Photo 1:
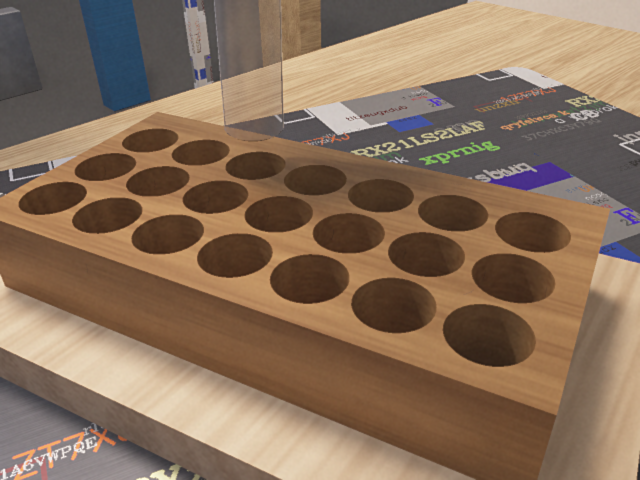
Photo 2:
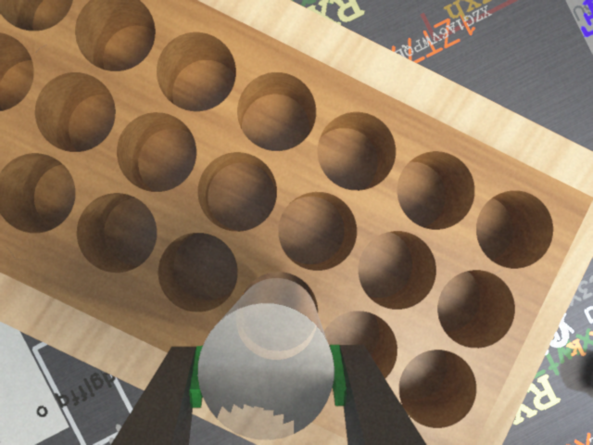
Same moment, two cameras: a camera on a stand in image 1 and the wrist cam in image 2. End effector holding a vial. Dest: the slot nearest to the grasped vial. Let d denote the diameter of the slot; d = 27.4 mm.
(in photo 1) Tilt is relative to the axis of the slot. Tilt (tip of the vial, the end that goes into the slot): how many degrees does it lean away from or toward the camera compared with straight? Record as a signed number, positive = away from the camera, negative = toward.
2°
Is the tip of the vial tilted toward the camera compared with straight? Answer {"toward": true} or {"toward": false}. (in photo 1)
{"toward": false}
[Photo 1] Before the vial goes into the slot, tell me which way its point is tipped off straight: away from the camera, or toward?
Away
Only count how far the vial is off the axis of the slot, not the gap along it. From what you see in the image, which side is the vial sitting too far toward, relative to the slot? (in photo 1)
The right
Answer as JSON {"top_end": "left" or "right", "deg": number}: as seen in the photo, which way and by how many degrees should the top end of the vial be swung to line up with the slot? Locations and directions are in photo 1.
{"top_end": "left", "deg": 2}
